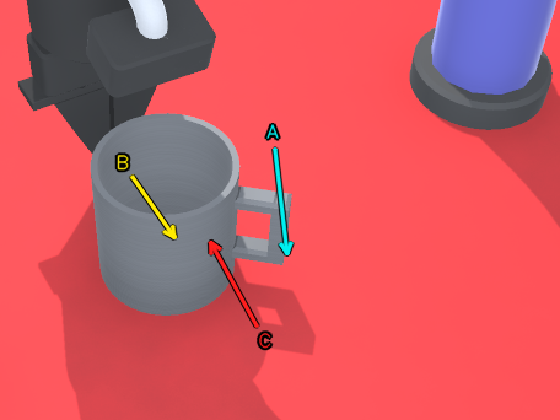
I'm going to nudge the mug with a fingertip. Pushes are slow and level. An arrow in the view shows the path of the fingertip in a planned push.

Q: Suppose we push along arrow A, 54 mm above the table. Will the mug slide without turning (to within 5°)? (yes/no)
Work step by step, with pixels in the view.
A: The push goes from (274, 149) to (287, 253).
In the view, it goes mostly down.
The center of mass is at (177, 224). Projected to the push's height, it's at (177, 198).
The push's line passes right of the center of mass.
Pushing down, right of the center of mass, turns it clockwise.
Answer: no
